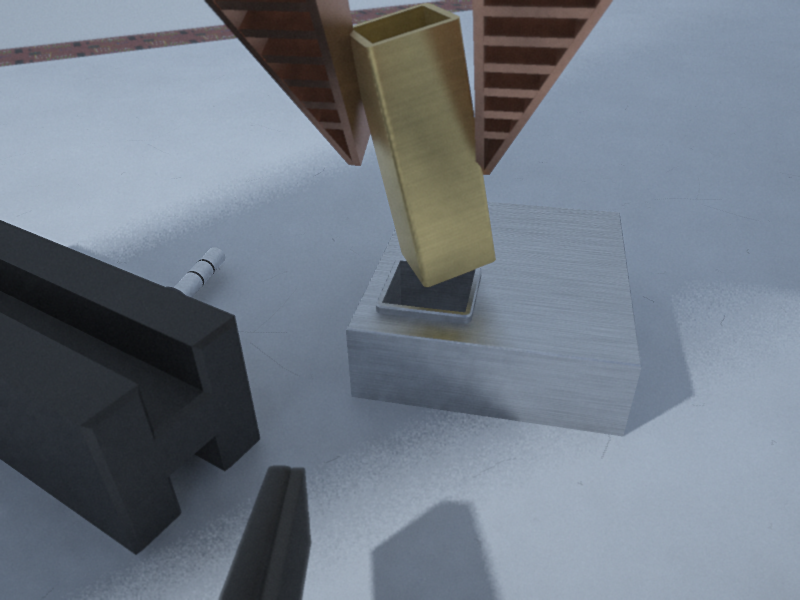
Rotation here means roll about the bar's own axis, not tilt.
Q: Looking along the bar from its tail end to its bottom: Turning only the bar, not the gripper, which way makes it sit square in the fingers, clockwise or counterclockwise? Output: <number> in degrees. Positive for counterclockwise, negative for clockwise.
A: -32
